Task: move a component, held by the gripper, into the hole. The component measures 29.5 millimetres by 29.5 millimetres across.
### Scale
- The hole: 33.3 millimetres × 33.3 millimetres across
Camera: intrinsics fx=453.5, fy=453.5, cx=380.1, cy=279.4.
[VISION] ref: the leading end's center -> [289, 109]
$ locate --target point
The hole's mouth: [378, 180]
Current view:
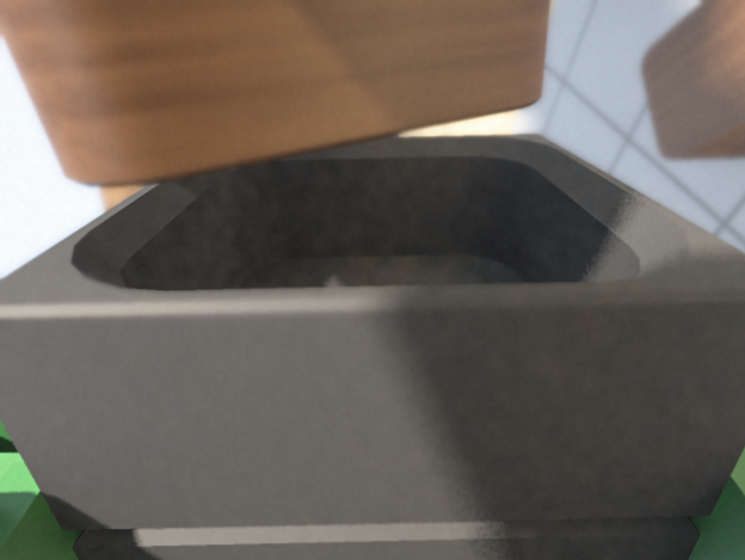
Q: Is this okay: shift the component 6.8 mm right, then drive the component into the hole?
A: No. Swing the component's back end 3.8° right, pivoting on its leading end. Roll it 26.2° clockwise, as seen from its back end. Then make that move, and push it straight in.

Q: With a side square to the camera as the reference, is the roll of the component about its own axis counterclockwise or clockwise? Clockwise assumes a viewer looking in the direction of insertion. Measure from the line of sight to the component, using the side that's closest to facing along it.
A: Counterclockwise

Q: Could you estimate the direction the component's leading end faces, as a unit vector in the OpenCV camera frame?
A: [0.08, 0.86, 0.50]

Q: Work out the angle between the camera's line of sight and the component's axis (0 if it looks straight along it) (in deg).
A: 81.5

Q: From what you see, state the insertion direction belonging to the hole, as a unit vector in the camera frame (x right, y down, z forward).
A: [0.02, 0.88, 0.47]

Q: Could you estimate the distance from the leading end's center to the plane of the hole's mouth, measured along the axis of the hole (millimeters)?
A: 5.7

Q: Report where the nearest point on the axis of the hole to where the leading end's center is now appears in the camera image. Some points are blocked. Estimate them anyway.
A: [376, 108]

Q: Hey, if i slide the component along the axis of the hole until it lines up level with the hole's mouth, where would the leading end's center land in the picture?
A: [297, 181]

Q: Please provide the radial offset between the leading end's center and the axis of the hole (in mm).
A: 6.9
